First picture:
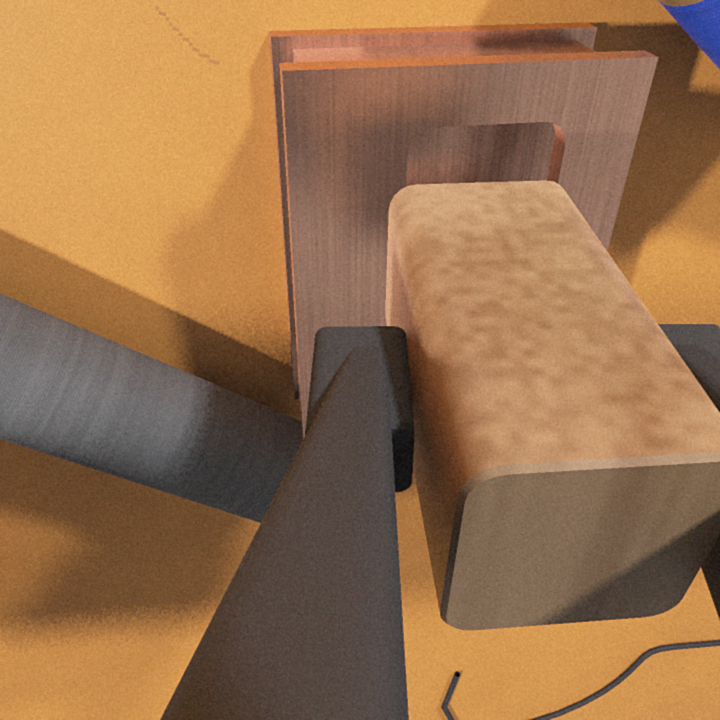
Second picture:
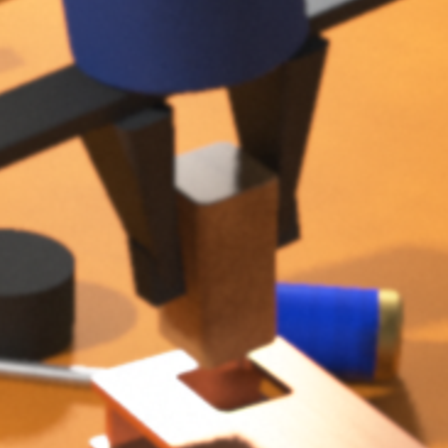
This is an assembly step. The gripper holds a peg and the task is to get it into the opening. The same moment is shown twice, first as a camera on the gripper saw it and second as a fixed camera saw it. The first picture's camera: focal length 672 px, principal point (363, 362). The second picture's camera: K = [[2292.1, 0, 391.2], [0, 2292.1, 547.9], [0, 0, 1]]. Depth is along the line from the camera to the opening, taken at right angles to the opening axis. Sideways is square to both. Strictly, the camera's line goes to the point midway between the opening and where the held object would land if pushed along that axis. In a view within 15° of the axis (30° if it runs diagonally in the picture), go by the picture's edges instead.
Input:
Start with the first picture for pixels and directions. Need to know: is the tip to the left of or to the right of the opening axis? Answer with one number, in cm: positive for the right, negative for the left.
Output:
-0.61

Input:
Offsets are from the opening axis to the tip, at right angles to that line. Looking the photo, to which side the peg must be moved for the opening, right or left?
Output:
Right

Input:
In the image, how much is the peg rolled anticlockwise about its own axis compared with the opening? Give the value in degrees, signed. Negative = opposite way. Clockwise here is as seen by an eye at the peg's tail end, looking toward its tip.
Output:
0.7

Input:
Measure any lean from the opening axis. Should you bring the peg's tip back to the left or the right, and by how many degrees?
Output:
The left, 5.8°

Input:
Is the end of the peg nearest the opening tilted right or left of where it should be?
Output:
right

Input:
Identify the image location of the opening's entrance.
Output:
(481, 203)

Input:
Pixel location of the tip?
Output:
(470, 260)

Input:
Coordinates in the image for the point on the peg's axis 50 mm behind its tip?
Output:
(585, 554)

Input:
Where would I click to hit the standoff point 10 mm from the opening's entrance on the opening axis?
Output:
(501, 230)

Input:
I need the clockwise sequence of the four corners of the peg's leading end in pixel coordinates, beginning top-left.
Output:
(393, 187), (565, 181), (535, 321), (387, 328)

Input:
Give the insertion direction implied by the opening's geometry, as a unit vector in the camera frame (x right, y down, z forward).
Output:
[-0.18, -0.61, 0.77]

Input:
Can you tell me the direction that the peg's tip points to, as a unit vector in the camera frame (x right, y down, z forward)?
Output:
[-0.08, -0.64, 0.76]

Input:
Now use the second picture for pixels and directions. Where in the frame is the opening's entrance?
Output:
(234, 383)

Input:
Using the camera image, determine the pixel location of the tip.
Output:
(217, 336)

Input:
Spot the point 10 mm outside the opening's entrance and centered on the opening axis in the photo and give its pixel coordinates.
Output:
(236, 351)

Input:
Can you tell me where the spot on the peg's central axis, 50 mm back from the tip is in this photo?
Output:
(214, 171)

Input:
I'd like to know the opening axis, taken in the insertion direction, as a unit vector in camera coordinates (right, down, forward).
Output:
[-0.09, 0.83, 0.56]

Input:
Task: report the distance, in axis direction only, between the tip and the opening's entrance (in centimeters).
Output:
1.68 cm

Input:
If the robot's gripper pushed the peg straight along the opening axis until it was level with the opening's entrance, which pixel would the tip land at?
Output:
(214, 391)

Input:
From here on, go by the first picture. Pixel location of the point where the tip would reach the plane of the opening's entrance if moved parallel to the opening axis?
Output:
(439, 210)
